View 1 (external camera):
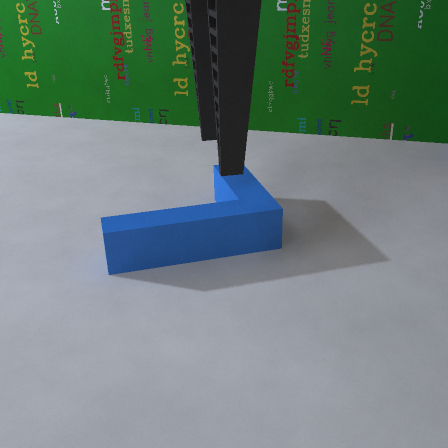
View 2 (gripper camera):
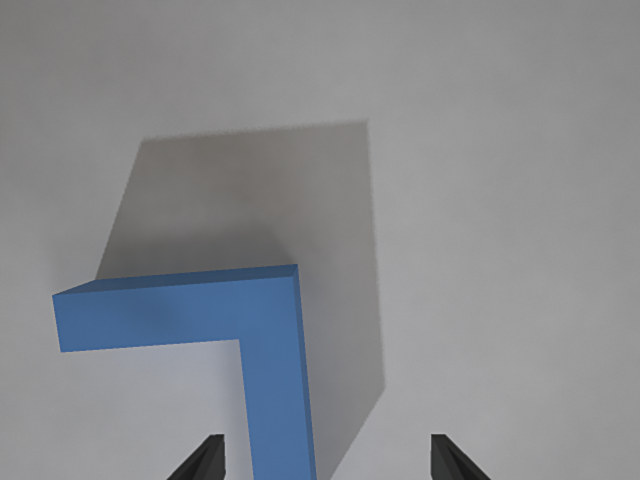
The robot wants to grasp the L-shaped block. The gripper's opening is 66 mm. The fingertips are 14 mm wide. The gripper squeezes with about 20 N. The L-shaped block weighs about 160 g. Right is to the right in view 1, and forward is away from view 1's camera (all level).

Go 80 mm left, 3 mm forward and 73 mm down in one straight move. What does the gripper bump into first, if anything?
Nothing
